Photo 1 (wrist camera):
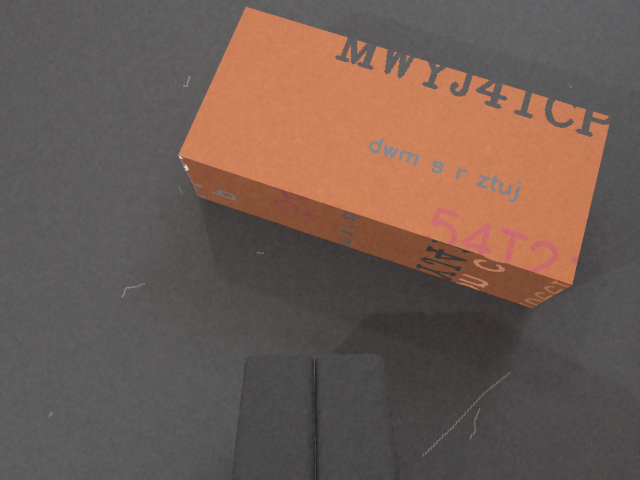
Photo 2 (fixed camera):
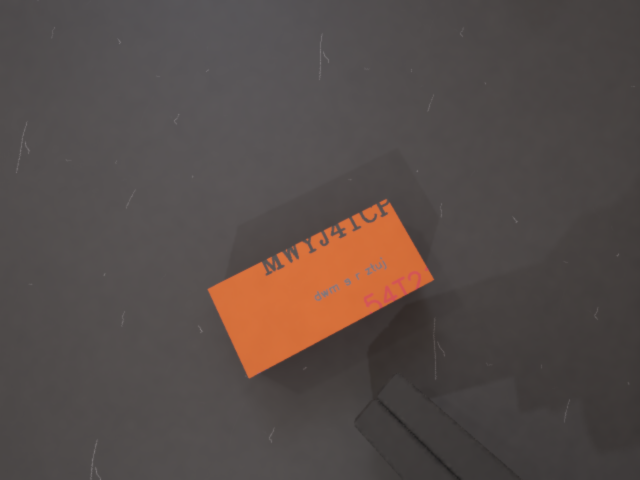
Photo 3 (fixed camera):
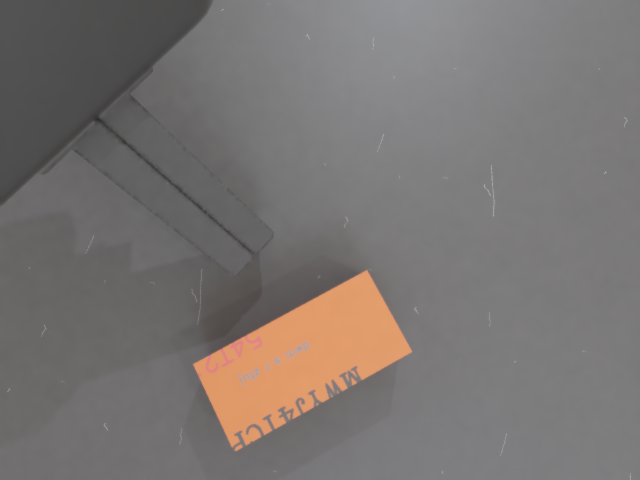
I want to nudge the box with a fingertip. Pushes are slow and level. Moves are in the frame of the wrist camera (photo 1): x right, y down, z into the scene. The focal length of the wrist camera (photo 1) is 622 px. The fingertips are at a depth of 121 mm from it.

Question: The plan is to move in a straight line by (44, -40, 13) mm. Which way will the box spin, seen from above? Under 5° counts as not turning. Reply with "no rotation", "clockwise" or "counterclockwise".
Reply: counterclockwise

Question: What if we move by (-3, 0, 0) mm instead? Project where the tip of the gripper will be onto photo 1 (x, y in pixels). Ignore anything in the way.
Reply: (297, 383)

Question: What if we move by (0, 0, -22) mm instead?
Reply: (313, 415)

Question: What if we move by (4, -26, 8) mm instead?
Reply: (334, 247)
